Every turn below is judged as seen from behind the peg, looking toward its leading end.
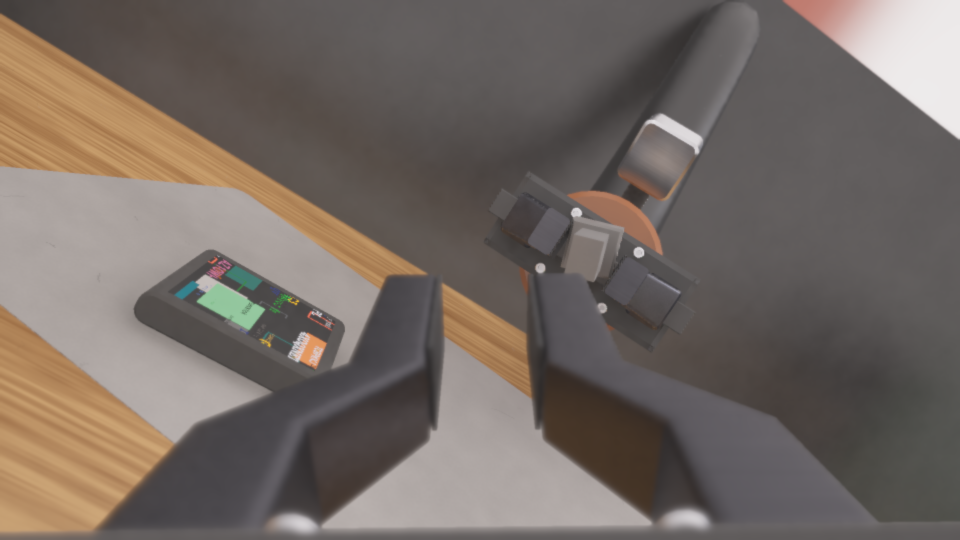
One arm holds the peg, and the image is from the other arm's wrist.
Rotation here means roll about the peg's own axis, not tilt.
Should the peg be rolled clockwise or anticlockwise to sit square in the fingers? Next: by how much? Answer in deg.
anticlockwise, 18°
